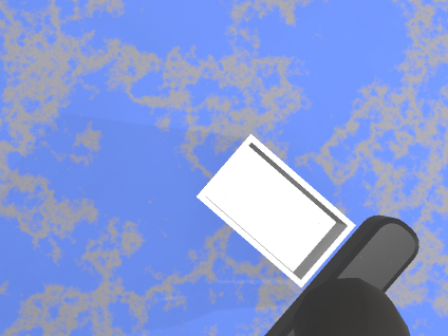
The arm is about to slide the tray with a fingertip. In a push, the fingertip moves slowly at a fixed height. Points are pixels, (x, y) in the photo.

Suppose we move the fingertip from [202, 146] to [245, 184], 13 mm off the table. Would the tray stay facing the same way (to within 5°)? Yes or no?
Yes
